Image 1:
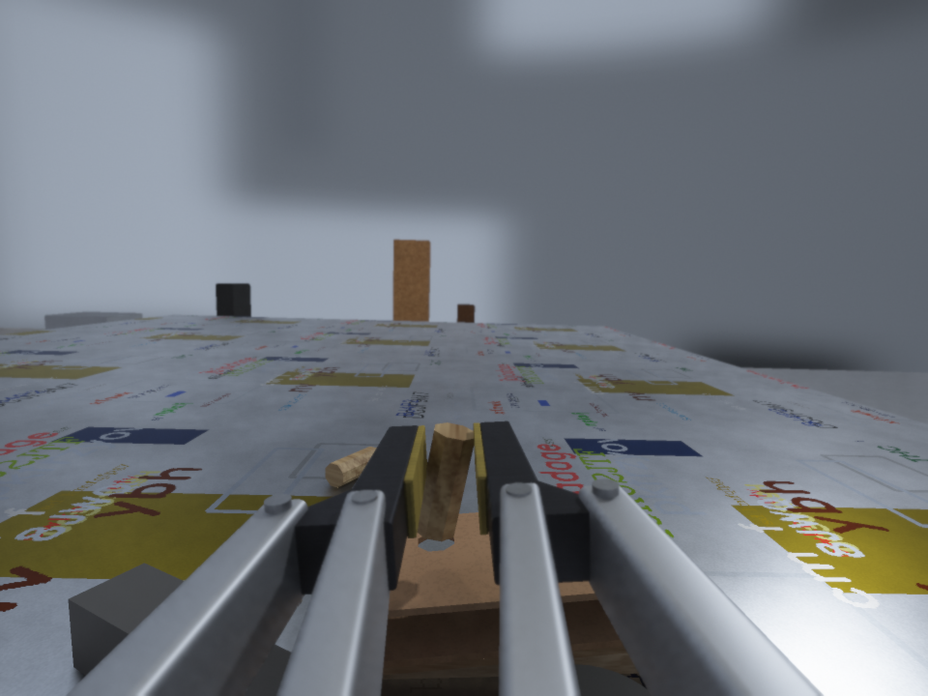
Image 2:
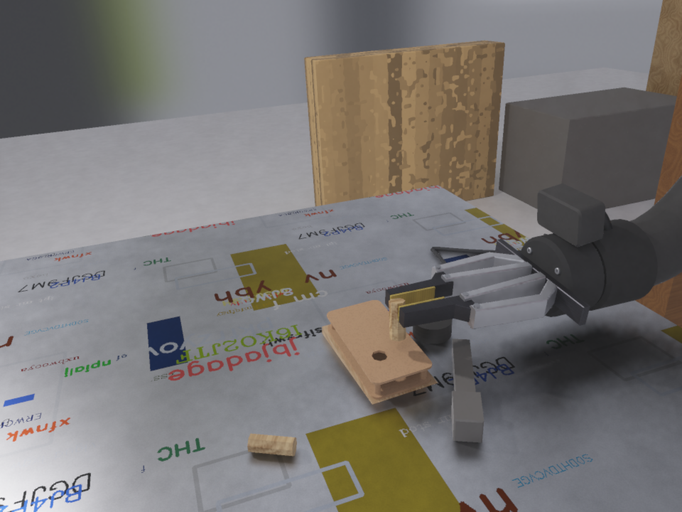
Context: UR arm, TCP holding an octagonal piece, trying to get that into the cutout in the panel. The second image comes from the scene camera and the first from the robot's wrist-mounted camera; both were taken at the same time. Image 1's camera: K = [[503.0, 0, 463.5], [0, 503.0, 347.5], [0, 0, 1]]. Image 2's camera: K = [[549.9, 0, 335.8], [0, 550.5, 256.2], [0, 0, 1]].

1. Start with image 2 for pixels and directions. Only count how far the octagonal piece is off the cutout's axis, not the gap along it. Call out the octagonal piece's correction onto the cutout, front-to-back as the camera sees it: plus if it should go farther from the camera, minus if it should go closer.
-7.1 mm
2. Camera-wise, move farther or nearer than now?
Nearer
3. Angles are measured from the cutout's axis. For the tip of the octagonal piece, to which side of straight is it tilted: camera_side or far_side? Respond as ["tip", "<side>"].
["tip", "camera_side"]
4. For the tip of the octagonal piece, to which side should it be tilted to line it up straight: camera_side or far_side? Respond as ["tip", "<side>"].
["tip", "far_side"]
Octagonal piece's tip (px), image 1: (434, 528)
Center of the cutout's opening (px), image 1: (436, 541)
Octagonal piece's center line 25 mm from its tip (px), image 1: (452, 445)
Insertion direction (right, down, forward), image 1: [0.05, 0.99, 0.13]
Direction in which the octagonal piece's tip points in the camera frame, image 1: [-0.20, 0.96, 0.19]
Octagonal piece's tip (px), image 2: (397, 337)
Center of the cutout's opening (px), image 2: (379, 355)
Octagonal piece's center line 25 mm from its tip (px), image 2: (397, 306)
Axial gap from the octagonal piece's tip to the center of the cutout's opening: 11.8 mm
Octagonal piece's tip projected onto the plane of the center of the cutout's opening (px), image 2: (397, 350)
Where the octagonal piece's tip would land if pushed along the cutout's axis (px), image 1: (436, 568)
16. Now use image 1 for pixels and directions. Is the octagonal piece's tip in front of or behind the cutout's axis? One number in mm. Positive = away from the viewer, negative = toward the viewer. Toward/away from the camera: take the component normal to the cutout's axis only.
-14.8
